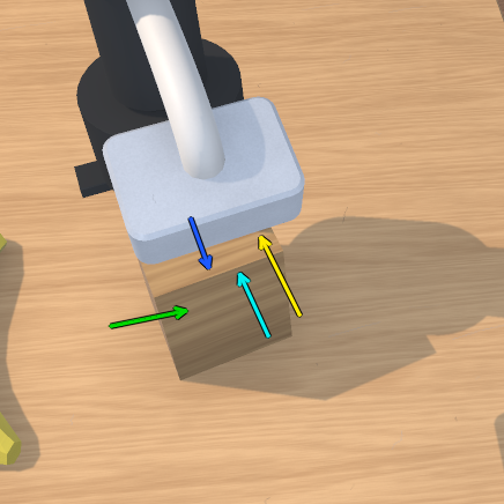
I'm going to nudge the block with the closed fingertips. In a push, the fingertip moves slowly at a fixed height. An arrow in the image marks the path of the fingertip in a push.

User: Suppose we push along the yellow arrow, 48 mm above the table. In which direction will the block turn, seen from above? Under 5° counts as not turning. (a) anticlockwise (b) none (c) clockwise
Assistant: a
